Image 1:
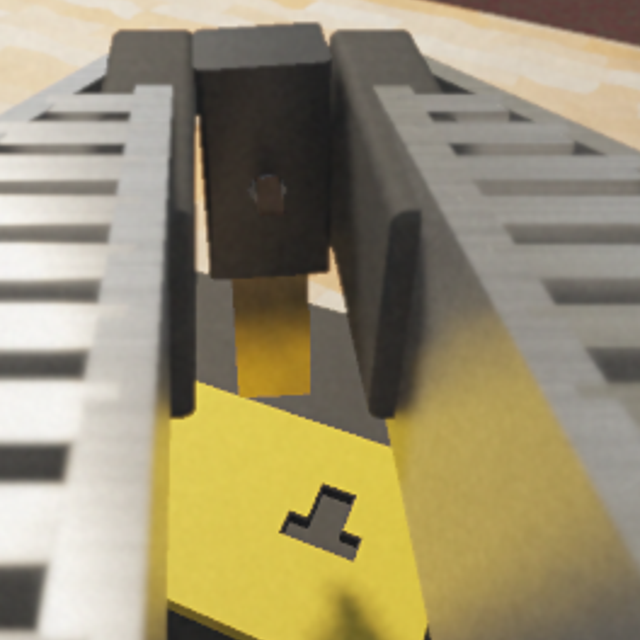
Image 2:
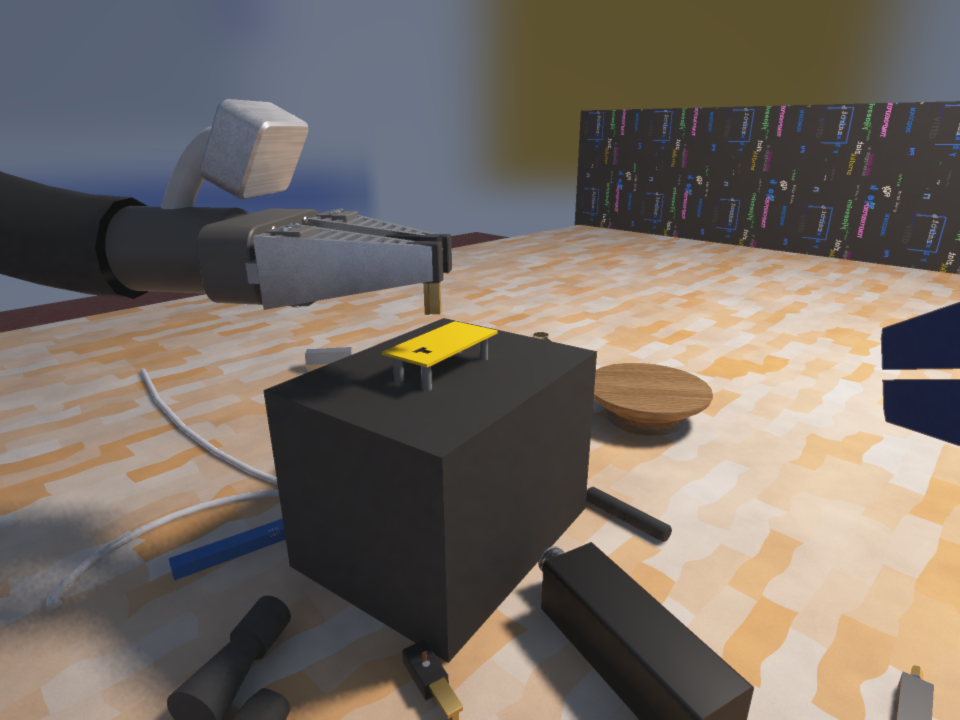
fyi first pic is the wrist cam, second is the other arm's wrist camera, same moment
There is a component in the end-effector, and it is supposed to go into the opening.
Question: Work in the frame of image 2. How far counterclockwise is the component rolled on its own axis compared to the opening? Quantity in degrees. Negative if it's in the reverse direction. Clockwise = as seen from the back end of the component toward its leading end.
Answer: +25
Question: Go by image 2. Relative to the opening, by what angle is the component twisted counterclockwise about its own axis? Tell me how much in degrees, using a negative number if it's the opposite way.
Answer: +25
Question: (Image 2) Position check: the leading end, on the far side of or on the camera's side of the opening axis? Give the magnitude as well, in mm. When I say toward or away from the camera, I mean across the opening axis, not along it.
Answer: far side, 5.4 mm
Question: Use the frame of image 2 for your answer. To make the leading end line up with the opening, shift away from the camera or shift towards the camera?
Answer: towards
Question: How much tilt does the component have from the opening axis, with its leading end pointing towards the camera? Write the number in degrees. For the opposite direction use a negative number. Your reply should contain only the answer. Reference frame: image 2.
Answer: +4
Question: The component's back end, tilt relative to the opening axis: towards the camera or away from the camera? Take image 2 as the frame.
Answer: away
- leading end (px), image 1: (272, 371)
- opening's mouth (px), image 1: (327, 517)
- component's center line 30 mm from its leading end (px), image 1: (262, 128)
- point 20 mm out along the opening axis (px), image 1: (341, 382)
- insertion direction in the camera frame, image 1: [0.00, 0.89, 0.46]
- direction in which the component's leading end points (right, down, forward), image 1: [0.07, 0.87, 0.48]
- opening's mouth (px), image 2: (423, 350)
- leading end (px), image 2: (433, 313)
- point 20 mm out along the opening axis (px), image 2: (422, 312)
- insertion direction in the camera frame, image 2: [0.00, 0.93, 0.37]
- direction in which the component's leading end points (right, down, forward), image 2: [0.01, 0.95, 0.30]
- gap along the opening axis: 17.7 mm
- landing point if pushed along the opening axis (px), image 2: (434, 346)
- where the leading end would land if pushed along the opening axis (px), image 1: (265, 487)
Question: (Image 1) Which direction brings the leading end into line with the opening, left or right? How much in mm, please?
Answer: right, 7.3 mm
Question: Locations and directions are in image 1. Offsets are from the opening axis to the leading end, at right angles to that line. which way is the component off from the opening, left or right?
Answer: left
